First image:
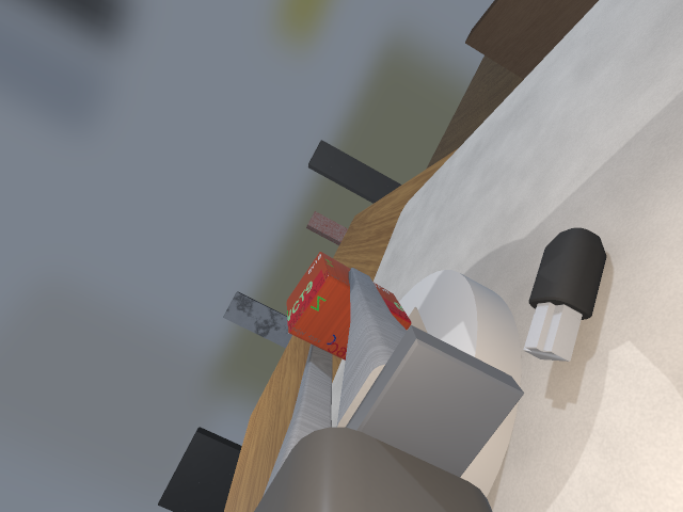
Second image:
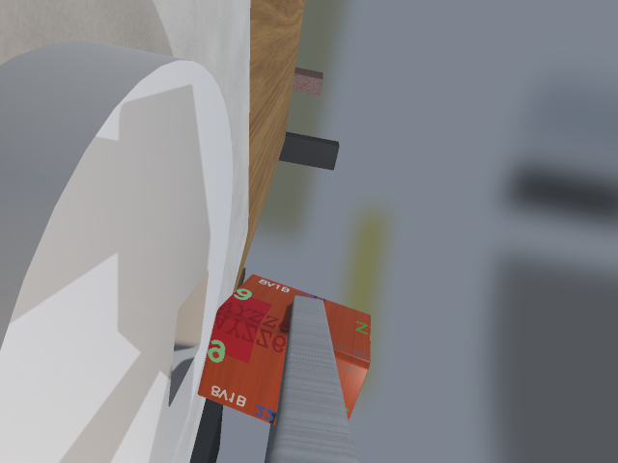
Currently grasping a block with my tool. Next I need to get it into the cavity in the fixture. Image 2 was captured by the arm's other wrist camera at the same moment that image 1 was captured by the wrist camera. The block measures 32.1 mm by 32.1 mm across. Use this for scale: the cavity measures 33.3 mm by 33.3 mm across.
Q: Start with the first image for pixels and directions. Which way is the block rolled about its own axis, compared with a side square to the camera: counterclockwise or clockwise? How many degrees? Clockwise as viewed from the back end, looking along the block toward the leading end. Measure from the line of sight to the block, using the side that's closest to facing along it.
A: clockwise, 20.0°
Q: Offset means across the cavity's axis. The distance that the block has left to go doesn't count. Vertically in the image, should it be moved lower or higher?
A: Lower
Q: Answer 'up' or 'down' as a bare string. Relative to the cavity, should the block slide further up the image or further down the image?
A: down
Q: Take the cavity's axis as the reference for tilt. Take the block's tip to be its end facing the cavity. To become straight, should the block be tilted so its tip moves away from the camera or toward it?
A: It should be tilted so its tip moves toward the camera.
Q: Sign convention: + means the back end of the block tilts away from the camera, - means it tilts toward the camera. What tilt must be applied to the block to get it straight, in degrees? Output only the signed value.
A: +12.7
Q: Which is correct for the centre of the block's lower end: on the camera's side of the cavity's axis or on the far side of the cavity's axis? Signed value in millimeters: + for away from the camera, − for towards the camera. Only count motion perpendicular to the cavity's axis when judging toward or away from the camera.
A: 4
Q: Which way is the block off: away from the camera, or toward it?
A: away
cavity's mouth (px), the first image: [403, 345]
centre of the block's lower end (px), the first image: [383, 331]
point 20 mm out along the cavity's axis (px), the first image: [368, 327]
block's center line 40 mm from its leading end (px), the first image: [316, 295]
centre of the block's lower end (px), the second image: [227, 329]
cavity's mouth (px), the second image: [190, 331]
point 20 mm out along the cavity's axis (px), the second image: [250, 340]
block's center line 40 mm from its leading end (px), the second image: [337, 369]
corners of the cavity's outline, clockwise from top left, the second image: [209, 267], [200, 346], [167, 410], [177, 310]
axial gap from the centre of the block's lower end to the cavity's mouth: 11 mm
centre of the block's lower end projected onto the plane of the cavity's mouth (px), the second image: [195, 324]
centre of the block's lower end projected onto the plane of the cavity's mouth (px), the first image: [402, 341]
